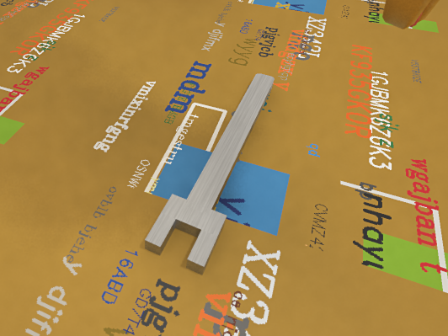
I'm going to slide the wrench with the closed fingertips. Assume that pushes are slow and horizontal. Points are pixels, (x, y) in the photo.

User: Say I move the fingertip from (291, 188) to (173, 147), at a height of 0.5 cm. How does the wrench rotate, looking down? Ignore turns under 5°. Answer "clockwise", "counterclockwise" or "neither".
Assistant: clockwise
